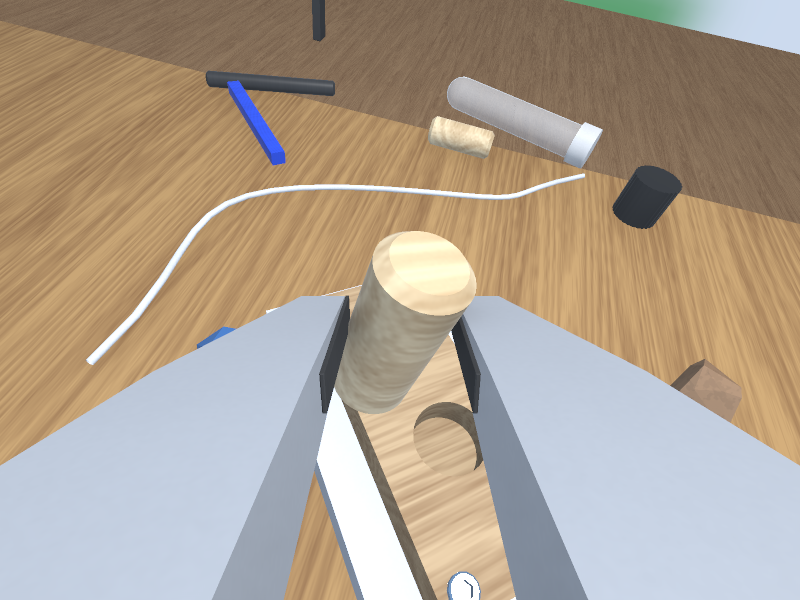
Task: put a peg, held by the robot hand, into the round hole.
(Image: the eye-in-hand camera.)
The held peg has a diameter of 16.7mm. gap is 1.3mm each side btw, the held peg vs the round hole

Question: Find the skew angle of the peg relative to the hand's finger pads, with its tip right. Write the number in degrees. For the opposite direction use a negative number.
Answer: -16.9
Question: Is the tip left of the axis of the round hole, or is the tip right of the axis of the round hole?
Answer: left
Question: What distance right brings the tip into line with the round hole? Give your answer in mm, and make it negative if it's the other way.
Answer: 22
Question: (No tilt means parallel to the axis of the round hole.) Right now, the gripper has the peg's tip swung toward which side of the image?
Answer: Left
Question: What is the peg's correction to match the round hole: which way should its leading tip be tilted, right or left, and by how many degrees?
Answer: Right, 9.2 degrees
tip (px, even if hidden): (368, 381)
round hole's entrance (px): (450, 437)
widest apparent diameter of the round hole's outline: 79 px
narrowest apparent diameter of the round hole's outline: 69 px
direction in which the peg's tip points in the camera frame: [-0.29, 0.60, 0.75]
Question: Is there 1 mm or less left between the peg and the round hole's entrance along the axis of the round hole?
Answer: no
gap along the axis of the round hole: 20 mm
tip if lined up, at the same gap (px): (470, 402)
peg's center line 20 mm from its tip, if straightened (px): (375, 329)
